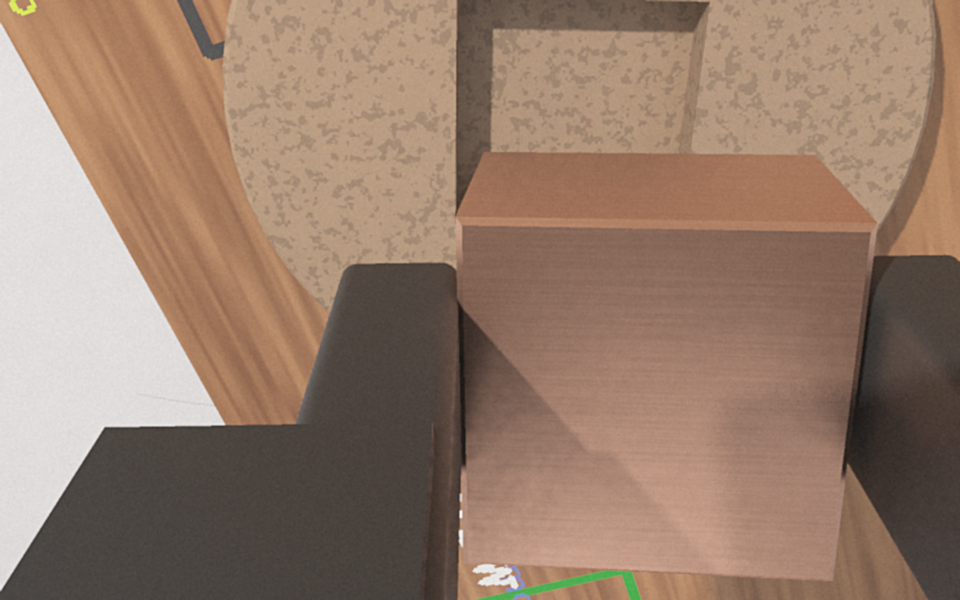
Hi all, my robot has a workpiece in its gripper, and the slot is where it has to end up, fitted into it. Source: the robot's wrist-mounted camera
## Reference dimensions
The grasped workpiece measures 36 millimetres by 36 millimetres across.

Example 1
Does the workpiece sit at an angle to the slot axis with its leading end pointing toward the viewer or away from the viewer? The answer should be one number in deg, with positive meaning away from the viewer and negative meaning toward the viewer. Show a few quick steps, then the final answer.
If it were straight, the workpiece would be seen about 32° from end-on
It's seen about 21° from end-on
Its back end leans 32 - 21 = 11° toward the viewer, so its leading end points away from the viewer
=> 11
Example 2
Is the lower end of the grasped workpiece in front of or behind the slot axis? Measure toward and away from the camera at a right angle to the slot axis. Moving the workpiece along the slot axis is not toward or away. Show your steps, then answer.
Leading end at (640, 304), slot at (575, 119)
Gap along the axis ≈ 47.5 mm
Pushed straight in, it lands at (601, 146)
Its miss has a component of 32.2 px away from the viewer
Scale that way ≈ 6.03 px/mm
Offset = 32.2 / 6.03 = 5.3 mm
=> Behind
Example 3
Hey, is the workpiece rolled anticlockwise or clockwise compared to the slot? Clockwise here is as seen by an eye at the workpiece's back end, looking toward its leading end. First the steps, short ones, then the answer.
Across its leading end, its midline runs from (491, 301) to (793, 308)
Matched to the slot, that would run from (491, 295) to (792, 313)
So it's rolled about 2° anticlockwise
=> Anticlockwise
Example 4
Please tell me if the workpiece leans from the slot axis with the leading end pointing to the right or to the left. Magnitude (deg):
3° right
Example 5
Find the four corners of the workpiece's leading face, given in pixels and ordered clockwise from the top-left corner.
(490, 156), (807, 159), (779, 442), (492, 432)
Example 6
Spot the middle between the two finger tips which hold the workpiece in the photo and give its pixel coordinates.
(645, 346)
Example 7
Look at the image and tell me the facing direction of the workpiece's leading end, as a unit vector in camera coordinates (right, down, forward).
[0.10, -0.35, 0.93]
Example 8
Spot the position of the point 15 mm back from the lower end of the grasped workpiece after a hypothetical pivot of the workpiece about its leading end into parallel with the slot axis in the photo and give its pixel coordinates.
(658, 379)
